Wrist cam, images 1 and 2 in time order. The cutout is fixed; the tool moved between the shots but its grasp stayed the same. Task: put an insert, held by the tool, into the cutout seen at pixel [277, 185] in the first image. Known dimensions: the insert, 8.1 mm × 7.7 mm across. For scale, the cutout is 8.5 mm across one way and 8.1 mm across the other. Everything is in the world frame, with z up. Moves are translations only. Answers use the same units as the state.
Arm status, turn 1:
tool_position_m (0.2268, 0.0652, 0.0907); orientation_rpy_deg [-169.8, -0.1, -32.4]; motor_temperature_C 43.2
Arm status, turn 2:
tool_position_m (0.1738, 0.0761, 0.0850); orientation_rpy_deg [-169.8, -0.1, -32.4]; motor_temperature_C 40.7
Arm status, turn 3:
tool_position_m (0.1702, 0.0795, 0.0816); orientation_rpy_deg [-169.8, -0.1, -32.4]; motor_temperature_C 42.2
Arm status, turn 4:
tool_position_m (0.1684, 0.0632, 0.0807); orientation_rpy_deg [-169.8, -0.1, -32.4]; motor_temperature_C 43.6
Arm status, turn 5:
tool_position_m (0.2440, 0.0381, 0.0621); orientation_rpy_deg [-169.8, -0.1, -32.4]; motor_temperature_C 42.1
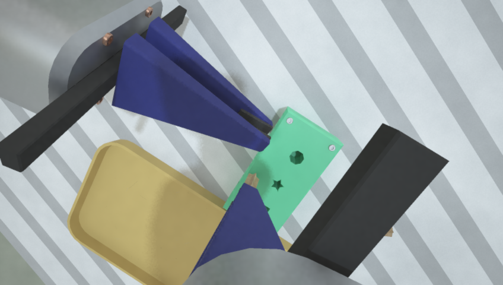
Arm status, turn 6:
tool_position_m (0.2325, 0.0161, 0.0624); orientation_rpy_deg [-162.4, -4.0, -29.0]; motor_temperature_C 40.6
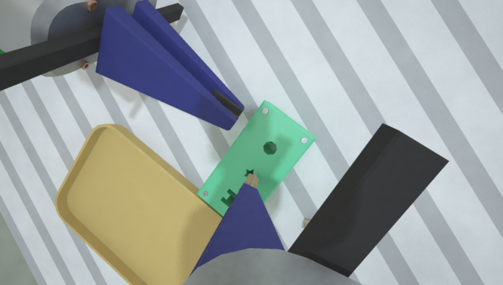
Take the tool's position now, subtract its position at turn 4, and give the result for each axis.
(0.0641, -0.0471, -0.0183)
